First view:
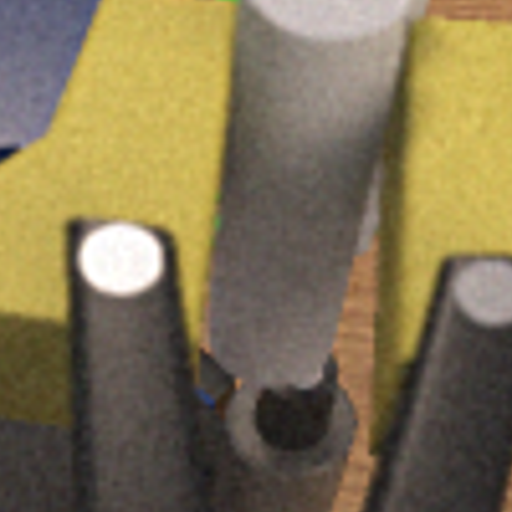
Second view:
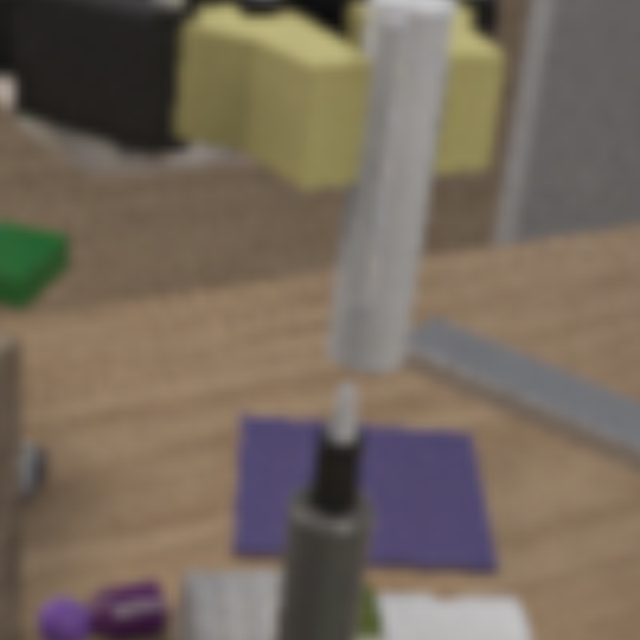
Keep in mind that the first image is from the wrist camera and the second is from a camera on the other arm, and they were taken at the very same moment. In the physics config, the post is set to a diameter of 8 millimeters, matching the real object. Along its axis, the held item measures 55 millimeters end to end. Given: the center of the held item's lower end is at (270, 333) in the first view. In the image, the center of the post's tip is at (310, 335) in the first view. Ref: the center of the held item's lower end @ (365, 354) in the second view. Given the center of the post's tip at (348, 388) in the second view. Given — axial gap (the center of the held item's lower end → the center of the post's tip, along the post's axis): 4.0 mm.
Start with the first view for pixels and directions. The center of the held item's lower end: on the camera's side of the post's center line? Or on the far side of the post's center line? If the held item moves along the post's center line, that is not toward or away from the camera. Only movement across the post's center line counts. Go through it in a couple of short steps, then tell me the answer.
The first view: leading end at (270, 333), post at (310, 335)
The second view: leading end at (365, 354), post at (348, 388)
Let g be the gap along the axis, d the offset away from the first view's camera, and s the offset to the right in the first view
s ≈ -3.6 mm
In the first view it looks -0.5 mm out along the axis: 0.45 g + 0.89 d + 0.02 s = -0.5
In the second view it looks 5.4 mm out along the axis: 0.87 g - 0.43 d - 0.24 s = 5.4
Solving: g = 4.0 mm, d = -2.5 mm
So: camera's side
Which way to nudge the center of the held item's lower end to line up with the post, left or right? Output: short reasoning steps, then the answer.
Leading end at (270, 333), post at (310, 335)
Gap along the axis ≈ 4.0 mm
Pushed straight on, it lands at (267, 351)
Its miss has a component of 38.8 px left
Scale that way ≈ 10.81 px/mm
Offset = 38.8 / 10.81 = 3.6 mm
So: right
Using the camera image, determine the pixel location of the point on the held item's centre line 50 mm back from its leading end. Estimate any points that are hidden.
(322, 13)
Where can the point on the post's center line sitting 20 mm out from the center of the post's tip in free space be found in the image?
(331, 235)
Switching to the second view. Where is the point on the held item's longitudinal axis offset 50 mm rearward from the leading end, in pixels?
(408, 32)
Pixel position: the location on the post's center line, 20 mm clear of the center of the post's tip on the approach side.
(363, 267)
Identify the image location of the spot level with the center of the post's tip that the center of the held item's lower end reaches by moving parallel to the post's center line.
(362, 377)
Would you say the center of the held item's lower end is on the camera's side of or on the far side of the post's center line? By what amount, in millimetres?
far side, 3.9 mm
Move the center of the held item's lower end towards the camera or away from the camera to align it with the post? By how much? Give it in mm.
towards, 3.9 mm
